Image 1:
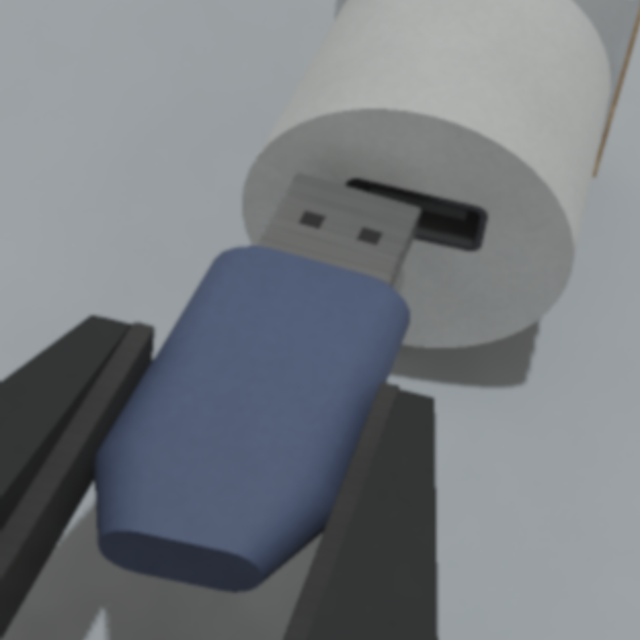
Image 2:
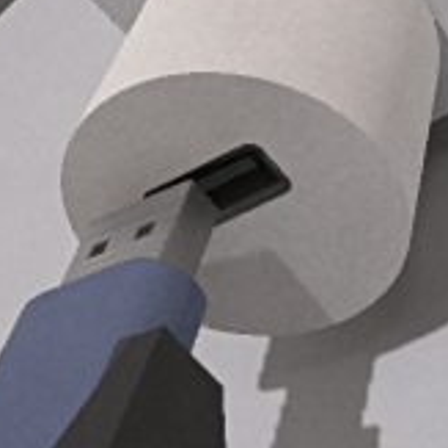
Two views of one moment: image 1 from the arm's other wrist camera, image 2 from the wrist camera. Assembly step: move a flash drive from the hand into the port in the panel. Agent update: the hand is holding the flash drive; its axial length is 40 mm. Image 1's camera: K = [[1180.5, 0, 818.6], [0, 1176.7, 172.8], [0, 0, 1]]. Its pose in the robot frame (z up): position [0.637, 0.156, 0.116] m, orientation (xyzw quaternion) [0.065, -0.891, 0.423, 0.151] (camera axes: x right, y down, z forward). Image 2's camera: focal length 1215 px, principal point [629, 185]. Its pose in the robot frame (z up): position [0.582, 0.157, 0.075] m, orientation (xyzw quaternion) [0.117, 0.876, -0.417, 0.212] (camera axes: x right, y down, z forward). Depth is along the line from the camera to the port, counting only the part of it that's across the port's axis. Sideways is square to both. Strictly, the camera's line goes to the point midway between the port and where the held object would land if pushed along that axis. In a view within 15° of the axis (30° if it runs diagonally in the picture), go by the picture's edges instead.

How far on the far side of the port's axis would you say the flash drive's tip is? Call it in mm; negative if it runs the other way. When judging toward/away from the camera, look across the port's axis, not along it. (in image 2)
3.4
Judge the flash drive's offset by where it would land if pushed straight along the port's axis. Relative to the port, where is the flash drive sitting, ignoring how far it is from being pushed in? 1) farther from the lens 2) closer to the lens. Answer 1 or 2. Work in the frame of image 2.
1
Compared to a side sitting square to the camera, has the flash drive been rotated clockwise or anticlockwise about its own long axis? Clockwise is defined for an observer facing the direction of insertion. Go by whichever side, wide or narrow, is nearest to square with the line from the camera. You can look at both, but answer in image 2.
Clockwise
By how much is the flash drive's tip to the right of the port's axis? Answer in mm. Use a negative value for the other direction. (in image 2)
-4.4
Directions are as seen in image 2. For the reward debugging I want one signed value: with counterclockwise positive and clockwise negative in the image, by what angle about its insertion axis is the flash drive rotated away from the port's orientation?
-3°
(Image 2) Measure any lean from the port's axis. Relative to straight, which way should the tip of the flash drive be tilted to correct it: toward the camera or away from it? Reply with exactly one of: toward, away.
away
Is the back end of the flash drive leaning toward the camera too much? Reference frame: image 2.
No
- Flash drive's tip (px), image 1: [357, 204]
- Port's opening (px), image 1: [415, 215]
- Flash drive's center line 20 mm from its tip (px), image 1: [281, 358]
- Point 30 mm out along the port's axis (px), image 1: [322, 457]
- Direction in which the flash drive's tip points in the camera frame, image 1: [0.02, -0.64, 0.77]
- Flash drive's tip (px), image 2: [155, 214]
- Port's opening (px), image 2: [217, 192]
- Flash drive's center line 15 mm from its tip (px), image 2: [105, 331]
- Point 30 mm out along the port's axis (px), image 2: [125, 438]
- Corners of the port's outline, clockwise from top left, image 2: [147, 199], [252, 147], [287, 185], [183, 234]
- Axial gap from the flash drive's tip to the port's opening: 2.2 mm
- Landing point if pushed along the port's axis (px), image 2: [162, 200]
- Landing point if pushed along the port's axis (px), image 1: [363, 190]
